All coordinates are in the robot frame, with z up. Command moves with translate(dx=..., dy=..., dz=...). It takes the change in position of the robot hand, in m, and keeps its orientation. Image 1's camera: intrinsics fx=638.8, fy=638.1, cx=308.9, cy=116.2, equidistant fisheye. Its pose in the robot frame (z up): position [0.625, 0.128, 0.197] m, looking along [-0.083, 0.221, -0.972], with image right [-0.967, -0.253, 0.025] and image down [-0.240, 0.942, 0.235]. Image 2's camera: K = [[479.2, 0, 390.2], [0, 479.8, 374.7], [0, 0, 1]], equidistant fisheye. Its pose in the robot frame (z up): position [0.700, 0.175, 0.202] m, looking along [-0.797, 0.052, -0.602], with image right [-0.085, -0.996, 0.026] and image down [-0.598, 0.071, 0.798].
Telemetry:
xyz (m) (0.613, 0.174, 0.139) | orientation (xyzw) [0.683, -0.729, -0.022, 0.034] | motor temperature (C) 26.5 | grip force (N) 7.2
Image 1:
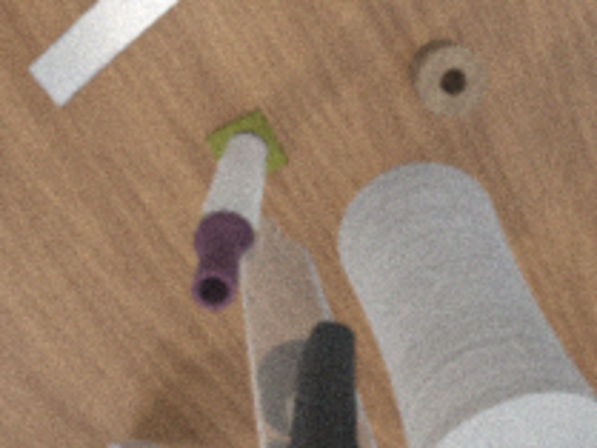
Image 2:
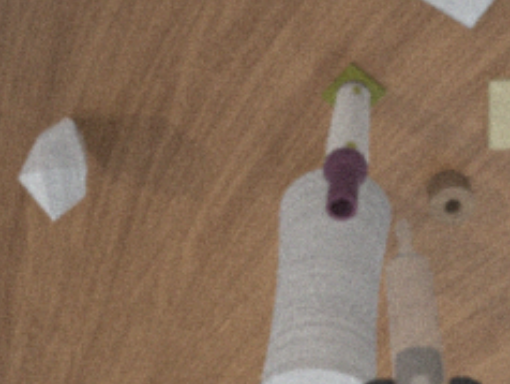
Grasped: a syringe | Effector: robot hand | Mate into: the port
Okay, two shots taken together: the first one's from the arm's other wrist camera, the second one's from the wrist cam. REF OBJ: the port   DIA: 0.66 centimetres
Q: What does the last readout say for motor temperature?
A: 26.5 C

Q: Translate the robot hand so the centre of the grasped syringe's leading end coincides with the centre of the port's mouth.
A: translate(dx=0.007, dy=0.017, dz=-0.001)

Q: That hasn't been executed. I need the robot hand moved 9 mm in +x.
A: translate(dx=0.009, dy=0.000, dz=0.000)
